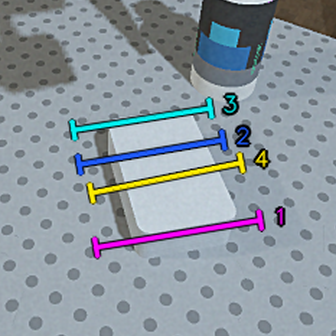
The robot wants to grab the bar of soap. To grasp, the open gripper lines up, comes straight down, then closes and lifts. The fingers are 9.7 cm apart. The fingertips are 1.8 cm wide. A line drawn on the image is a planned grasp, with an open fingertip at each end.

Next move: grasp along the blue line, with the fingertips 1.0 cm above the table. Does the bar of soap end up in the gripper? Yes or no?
Yes
